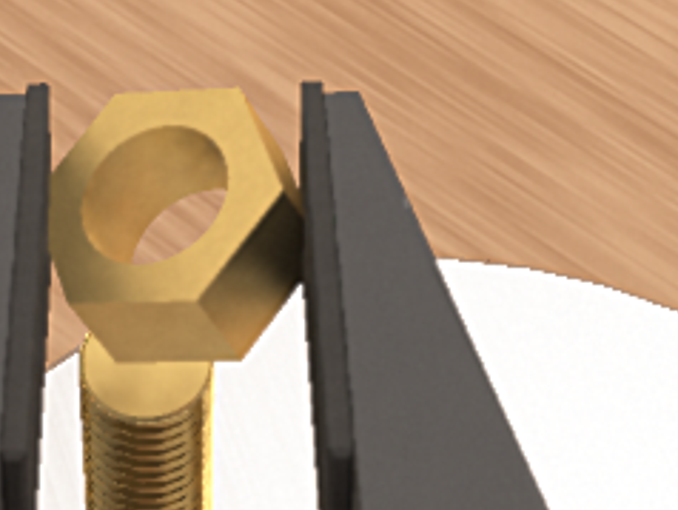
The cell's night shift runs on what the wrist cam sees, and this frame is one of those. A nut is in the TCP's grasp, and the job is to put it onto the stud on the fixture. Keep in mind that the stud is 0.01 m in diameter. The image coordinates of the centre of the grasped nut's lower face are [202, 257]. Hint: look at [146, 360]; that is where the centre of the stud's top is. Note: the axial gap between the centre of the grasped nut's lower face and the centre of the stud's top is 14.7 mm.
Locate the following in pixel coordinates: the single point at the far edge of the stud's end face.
[146, 302]
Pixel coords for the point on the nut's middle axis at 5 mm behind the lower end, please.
[174, 220]
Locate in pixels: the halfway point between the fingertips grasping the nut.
[175, 160]
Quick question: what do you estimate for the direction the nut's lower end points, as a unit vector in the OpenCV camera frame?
[0.37, 0.63, 0.68]
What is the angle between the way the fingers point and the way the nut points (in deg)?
68.5
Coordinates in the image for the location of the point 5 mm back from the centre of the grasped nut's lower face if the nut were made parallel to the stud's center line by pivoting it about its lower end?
[202, 217]
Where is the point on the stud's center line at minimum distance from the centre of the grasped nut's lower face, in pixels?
[144, 250]
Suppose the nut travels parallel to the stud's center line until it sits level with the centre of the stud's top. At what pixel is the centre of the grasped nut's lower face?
[201, 367]
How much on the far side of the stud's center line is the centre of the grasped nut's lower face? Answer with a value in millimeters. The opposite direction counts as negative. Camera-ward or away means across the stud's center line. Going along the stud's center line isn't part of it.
-0.6
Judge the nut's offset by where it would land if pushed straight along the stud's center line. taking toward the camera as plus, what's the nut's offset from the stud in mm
+0.6 mm
